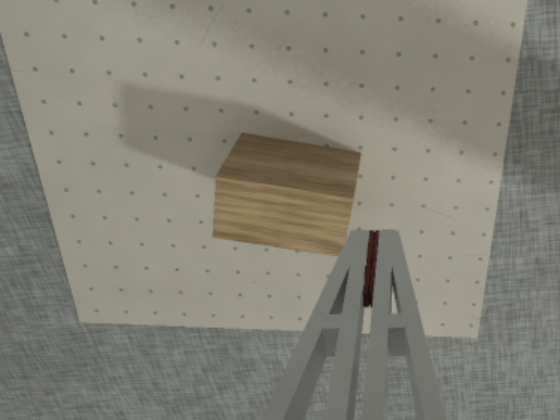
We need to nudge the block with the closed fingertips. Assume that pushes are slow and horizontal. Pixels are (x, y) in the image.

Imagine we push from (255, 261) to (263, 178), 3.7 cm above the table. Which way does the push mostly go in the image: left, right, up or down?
up

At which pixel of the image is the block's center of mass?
(290, 192)

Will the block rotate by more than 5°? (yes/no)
yes
